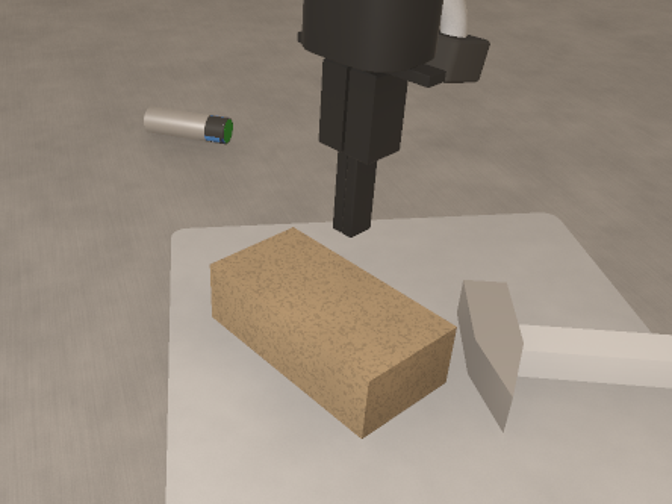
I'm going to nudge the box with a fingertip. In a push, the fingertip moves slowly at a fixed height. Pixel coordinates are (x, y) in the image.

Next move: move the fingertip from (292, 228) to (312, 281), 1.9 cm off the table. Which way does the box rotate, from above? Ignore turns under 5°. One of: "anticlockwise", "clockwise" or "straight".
anticlockwise
